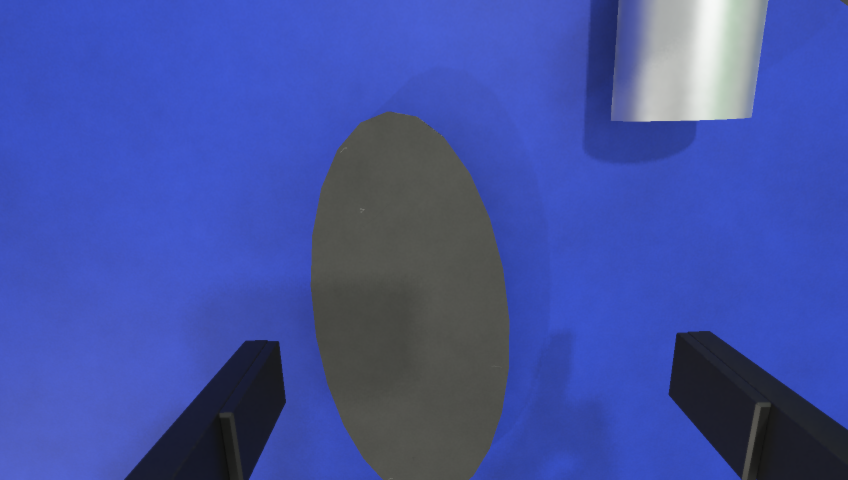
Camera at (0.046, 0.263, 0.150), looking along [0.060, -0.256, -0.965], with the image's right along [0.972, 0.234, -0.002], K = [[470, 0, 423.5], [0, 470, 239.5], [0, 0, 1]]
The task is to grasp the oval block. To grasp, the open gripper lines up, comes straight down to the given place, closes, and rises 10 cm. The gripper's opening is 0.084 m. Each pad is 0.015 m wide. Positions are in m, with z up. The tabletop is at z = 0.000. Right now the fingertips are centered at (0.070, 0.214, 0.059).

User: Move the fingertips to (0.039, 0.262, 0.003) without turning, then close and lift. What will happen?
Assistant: It slips out as the fingers close.

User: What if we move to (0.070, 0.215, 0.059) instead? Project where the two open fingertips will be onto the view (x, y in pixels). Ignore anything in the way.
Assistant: (284, 366) and (673, 358)

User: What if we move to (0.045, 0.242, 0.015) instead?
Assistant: (260, 186) and (549, 180)
